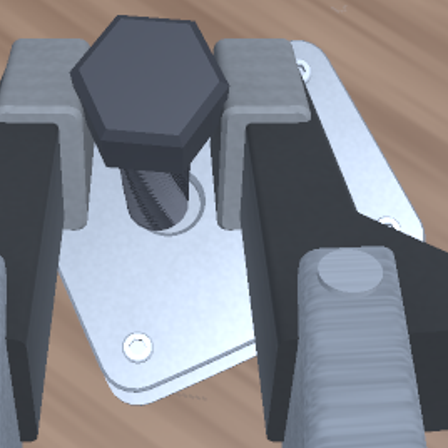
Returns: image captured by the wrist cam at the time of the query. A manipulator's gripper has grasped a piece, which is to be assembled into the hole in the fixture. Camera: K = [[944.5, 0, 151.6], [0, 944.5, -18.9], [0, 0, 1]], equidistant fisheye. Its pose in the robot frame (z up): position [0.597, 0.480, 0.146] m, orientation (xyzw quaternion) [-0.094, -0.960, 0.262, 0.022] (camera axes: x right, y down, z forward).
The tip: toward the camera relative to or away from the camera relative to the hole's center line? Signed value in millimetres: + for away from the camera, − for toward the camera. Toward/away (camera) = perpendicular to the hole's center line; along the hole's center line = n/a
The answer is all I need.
-3
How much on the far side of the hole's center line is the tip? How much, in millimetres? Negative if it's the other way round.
-3
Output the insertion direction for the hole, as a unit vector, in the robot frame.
[0.00, 0.00, -1.00]
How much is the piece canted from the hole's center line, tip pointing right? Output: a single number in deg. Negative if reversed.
+1
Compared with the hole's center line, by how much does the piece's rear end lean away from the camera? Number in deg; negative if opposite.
0
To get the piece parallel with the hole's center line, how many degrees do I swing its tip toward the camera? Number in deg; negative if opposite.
0
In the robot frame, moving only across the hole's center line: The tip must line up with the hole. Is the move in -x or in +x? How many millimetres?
2 mm -x
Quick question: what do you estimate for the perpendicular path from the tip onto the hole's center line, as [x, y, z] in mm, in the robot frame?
[-2.0, -2.6, 0.0]
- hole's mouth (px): (168, 200)
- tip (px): (157, 202)
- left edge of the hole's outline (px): (135, 200)
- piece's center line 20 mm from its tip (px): (153, 147)
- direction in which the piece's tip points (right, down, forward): [0.03, 0.51, 0.86]
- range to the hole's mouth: 12.9 cm
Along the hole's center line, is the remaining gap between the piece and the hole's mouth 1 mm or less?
no
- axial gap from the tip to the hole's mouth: 9 mm
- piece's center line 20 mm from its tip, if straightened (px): (157, 146)
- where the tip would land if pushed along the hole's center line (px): (157, 220)
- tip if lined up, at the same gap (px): (168, 180)
